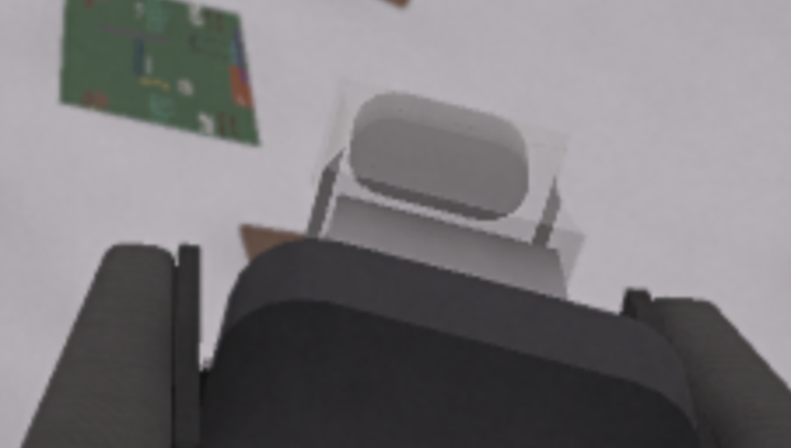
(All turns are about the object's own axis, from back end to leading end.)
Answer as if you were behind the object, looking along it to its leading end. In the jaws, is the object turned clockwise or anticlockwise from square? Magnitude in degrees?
6° clockwise
